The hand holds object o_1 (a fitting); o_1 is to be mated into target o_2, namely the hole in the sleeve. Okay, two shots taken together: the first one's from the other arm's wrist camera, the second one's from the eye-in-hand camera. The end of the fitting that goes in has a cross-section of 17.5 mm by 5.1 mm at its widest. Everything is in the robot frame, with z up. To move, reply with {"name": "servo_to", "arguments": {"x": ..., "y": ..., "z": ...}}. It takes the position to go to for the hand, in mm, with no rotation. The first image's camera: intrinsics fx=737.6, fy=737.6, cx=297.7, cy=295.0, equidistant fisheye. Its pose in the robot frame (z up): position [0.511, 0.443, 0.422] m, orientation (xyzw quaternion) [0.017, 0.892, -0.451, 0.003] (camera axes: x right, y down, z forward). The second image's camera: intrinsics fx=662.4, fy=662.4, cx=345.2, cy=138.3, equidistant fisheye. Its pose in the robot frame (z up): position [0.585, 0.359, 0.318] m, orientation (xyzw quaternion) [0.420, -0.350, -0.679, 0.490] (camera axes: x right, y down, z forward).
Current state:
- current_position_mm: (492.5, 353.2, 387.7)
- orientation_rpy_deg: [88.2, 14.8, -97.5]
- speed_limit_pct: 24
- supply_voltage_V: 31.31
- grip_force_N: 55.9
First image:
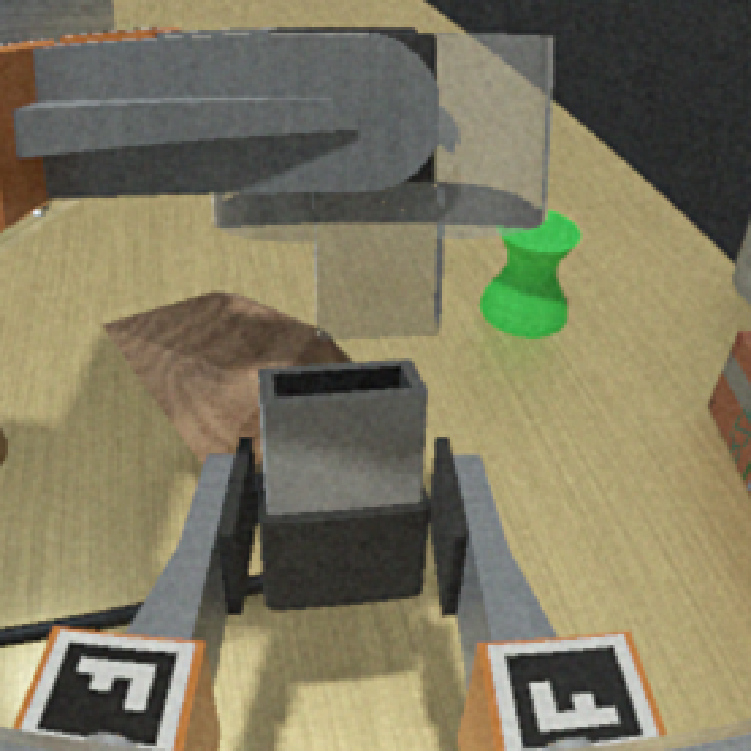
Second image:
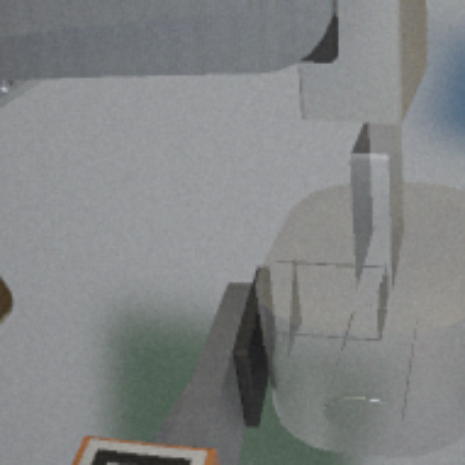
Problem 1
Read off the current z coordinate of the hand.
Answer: 387.7 mm
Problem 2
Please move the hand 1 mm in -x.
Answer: {"name": "servo_to", "arguments": {"x": 491.5, "y": 353.2, "z": 387.7}}
